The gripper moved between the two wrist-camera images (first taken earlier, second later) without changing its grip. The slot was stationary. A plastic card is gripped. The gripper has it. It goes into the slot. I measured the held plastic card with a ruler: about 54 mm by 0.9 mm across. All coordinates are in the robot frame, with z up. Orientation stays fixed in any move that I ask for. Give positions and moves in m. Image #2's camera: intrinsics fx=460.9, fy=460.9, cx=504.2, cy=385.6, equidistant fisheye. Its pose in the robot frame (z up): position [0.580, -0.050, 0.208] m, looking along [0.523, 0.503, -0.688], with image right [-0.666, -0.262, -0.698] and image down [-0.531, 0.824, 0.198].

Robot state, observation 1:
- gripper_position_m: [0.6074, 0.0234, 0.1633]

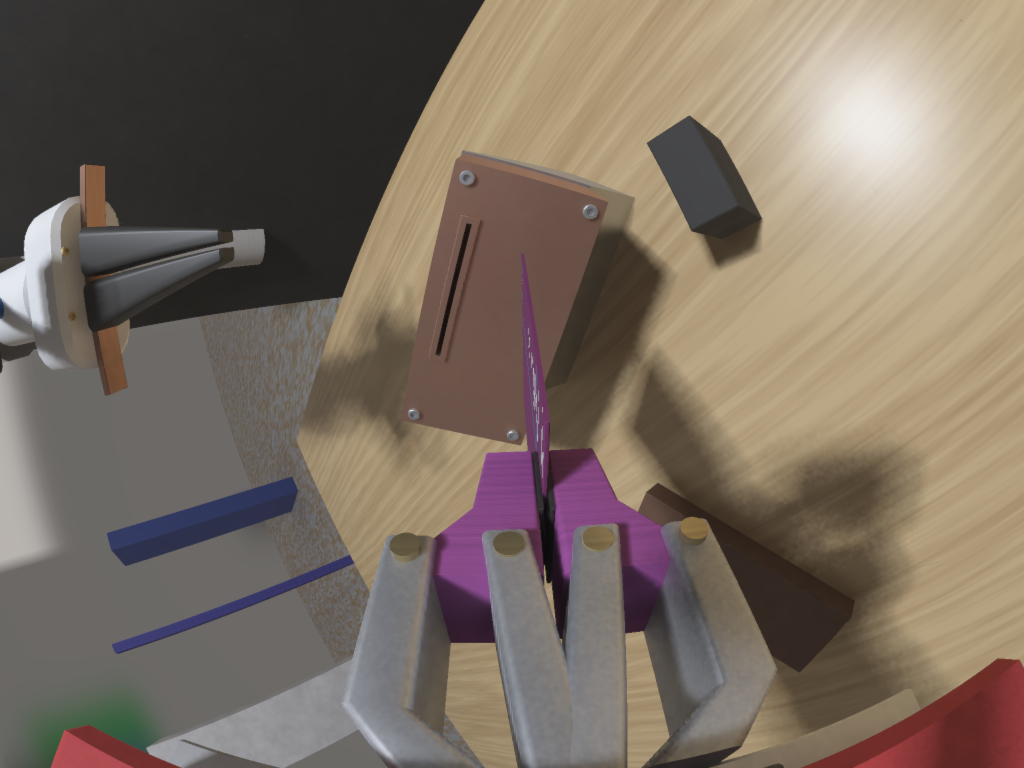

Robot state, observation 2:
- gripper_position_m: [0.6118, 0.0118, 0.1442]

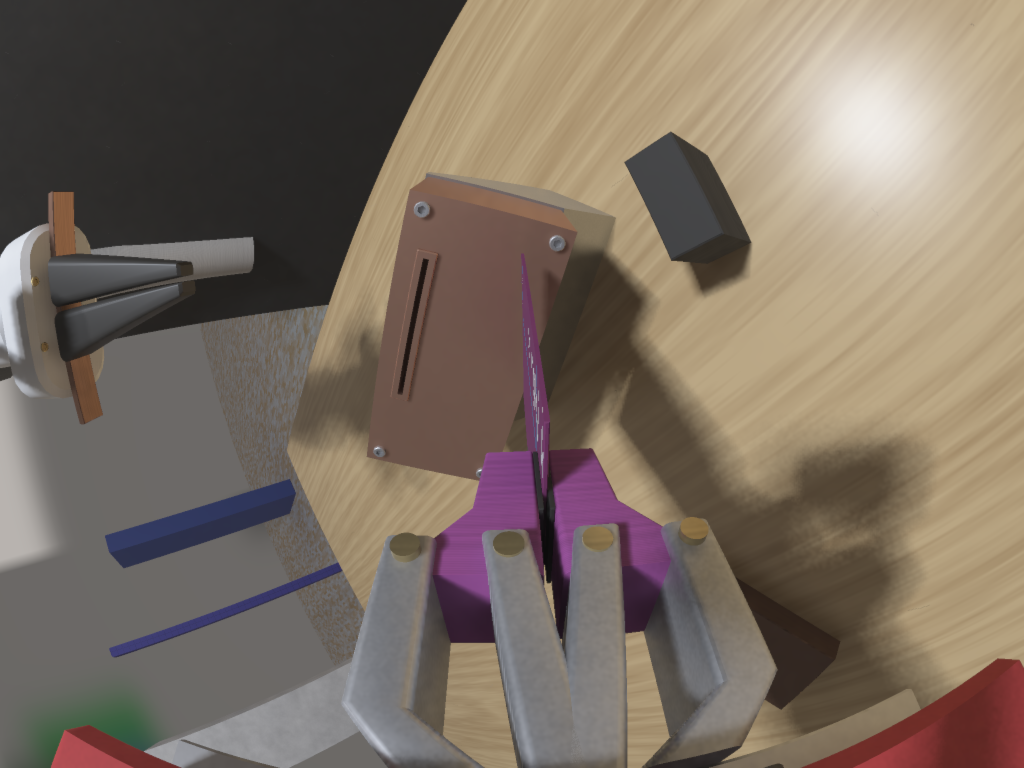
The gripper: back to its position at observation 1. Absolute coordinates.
[0.6074, 0.0234, 0.1633]
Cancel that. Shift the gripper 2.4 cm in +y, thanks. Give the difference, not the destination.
[0.0000, 0.0240, 0.0000]
